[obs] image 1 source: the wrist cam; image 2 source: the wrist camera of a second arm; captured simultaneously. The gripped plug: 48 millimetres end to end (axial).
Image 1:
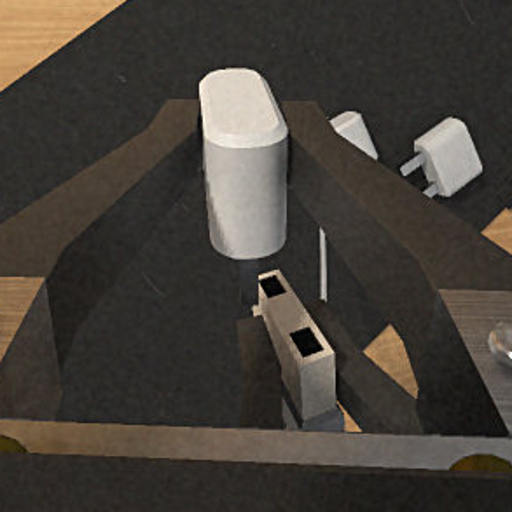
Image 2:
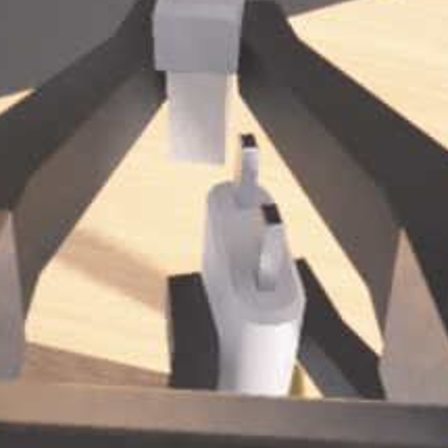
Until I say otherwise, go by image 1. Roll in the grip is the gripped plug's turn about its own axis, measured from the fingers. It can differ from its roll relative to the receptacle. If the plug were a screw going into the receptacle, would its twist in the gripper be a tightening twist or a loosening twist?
It would be a loosening twist of 7 degrees.
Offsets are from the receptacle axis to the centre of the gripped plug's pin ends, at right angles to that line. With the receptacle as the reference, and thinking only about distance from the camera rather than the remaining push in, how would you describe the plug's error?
Closer to the camera than the target
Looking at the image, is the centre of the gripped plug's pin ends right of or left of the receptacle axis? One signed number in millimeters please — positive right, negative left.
-10.9
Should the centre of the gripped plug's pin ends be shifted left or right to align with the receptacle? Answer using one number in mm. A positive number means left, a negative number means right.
-10.9
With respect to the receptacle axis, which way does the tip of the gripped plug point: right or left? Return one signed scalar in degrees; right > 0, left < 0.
-4
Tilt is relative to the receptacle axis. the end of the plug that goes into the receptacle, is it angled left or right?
left
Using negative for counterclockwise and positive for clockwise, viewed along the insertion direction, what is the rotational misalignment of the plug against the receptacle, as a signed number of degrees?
+14°
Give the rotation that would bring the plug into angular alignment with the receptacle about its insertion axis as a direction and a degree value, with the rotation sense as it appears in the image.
anticlockwise 14 deg
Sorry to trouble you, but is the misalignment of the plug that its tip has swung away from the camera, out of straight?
Yes
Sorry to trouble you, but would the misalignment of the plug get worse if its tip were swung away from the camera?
Yes
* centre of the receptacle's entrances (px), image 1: (287, 311)
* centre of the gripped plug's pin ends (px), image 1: (242, 265)
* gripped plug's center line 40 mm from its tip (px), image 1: (239, 127)
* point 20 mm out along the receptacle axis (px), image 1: (283, 252)
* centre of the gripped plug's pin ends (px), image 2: (259, 174)
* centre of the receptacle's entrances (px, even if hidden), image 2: (206, 101)
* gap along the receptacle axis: 19.0 mm
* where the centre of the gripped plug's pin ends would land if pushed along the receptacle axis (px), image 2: (264, 102)
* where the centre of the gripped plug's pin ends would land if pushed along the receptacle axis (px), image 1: (248, 322)
